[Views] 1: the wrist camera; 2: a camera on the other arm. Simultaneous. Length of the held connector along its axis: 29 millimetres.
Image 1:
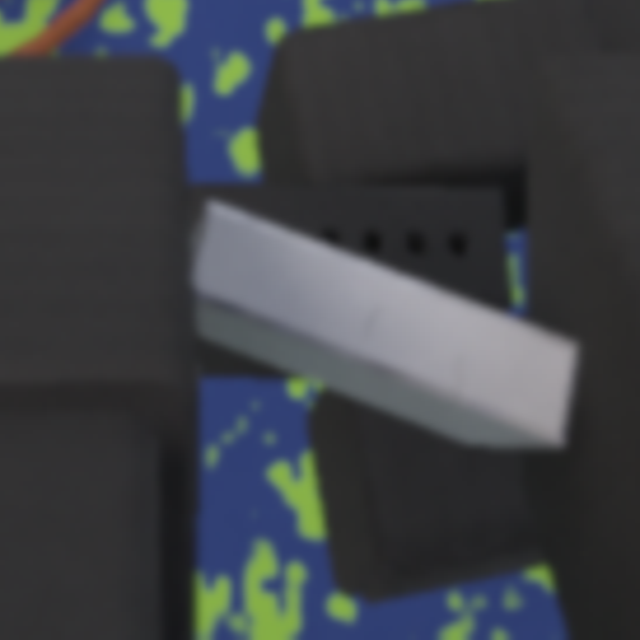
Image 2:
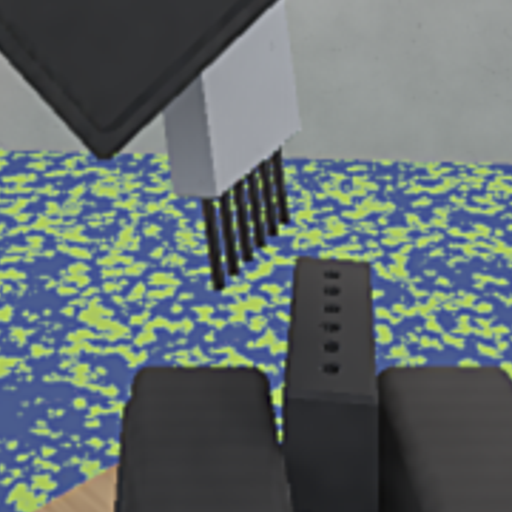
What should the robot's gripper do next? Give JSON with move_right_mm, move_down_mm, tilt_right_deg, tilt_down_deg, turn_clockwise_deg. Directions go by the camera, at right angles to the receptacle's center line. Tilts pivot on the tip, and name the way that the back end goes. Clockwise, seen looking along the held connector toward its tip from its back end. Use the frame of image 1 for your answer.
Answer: {"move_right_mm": 3.2, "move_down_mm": -5.9, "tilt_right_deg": 4, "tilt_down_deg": -8, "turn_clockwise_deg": -18}
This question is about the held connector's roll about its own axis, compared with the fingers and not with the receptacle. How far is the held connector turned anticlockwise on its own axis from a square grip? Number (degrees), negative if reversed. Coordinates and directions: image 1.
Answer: -19
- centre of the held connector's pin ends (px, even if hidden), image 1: [312, 349]
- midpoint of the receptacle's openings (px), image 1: [352, 241]
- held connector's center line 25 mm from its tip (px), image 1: [370, 323]
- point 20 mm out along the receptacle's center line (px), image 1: [427, 144]
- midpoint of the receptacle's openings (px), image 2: [331, 316]
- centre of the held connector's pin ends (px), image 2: [254, 253]
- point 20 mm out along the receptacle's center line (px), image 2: [330, 48]
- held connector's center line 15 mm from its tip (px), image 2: [228, 58]
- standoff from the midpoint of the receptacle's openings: 2.8 mm
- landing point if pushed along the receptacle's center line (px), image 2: [254, 289]
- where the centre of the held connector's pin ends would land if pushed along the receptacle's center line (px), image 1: [304, 359]
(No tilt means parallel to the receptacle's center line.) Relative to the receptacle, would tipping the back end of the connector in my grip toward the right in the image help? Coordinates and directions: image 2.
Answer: Yes
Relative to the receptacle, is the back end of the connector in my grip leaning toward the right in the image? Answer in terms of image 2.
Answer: No
